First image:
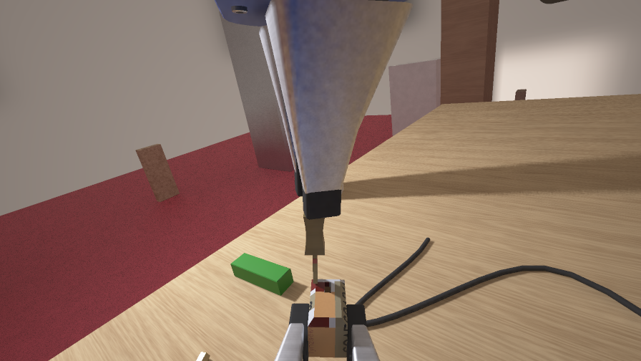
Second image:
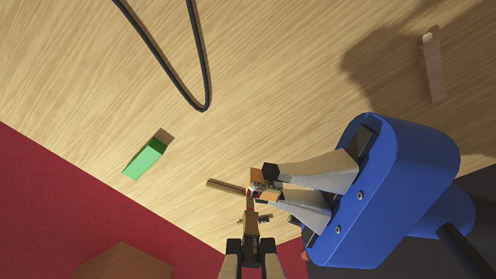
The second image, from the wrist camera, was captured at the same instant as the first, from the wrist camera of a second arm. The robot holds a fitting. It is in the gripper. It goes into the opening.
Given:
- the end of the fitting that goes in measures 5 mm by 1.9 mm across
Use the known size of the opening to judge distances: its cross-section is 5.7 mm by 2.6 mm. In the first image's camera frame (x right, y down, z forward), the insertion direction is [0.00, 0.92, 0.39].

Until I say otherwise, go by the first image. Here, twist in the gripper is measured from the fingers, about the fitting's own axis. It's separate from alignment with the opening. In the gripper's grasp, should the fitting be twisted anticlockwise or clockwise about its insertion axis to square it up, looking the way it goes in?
Anticlockwise

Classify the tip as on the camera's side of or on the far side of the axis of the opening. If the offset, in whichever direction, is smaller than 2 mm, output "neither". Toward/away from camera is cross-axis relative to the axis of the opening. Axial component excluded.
Far side

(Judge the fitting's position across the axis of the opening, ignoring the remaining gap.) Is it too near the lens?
No

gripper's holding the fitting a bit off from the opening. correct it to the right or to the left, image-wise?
to the right

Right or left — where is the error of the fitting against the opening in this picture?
Left

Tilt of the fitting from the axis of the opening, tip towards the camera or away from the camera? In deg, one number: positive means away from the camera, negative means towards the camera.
0

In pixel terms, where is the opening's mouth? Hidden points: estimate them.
[327, 287]

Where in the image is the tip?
[315, 279]

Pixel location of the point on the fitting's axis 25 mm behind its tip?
[314, 229]

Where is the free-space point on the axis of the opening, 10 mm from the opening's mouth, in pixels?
[327, 267]

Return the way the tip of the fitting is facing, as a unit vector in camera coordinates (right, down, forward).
[0.00, 0.92, 0.39]

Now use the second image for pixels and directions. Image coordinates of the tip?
[249, 197]

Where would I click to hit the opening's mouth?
[257, 192]

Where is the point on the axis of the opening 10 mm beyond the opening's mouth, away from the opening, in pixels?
[258, 203]

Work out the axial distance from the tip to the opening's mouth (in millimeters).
0.2 mm

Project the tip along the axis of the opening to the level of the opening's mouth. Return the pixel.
[249, 197]

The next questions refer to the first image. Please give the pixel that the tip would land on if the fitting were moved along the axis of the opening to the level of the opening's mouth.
[315, 279]
